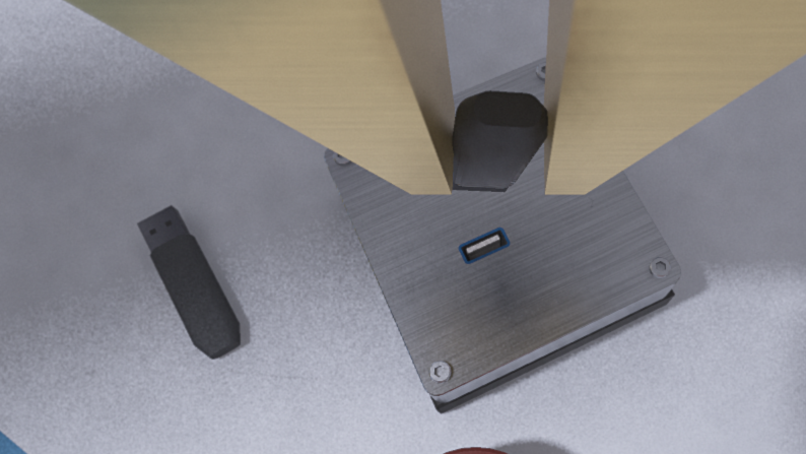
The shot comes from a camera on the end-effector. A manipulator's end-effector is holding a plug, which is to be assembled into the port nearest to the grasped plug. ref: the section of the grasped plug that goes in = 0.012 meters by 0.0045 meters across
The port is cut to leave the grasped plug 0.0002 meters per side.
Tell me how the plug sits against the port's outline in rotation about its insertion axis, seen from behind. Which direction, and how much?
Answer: Clockwise, 26 degrees

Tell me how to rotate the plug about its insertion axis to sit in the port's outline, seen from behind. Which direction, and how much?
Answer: Counterclockwise, 26 degrees

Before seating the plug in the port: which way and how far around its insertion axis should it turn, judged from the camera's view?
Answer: counterclockwise 26°

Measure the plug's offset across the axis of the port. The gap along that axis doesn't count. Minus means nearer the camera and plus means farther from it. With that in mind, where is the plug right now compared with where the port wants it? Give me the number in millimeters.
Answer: +1.1 mm

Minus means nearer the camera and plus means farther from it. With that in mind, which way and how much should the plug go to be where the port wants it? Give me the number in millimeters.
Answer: -1.1 mm

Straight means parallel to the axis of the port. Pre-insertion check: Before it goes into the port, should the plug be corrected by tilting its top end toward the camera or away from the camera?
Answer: Its top end should be tilted 16° away from the camera.

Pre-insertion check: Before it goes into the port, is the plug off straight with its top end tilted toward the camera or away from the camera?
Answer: Its top end is tilted 16° toward the camera.

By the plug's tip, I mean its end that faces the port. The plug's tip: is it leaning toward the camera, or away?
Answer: away

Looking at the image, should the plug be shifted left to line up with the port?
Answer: Yes

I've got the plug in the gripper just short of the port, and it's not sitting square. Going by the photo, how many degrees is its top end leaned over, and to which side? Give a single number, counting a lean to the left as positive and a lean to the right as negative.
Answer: -6°
